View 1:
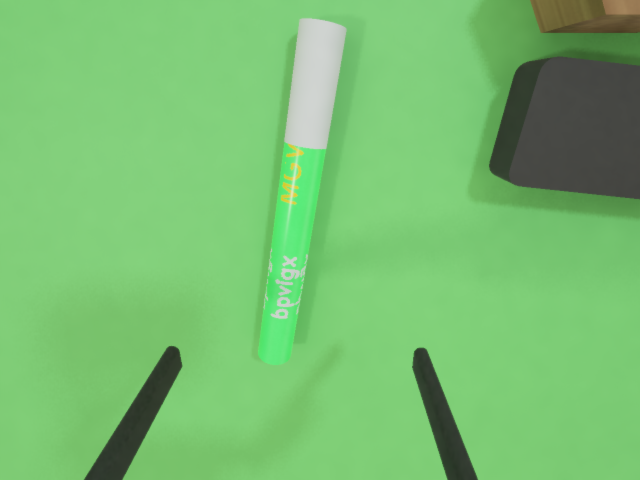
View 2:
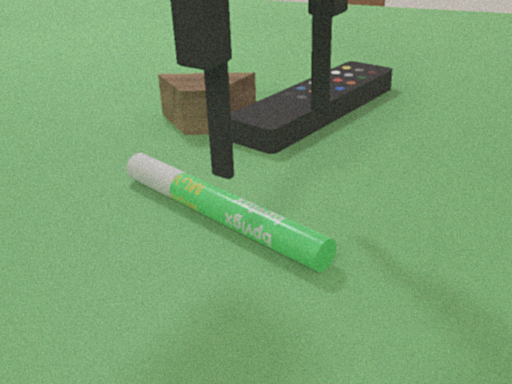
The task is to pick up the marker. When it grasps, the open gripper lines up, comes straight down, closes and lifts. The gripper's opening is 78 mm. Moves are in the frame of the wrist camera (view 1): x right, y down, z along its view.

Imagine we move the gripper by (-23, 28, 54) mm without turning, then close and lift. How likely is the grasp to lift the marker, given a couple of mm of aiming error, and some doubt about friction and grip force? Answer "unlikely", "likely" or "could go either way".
unlikely

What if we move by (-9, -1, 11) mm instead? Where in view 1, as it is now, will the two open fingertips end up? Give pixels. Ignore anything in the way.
(169, 343) and (379, 344)
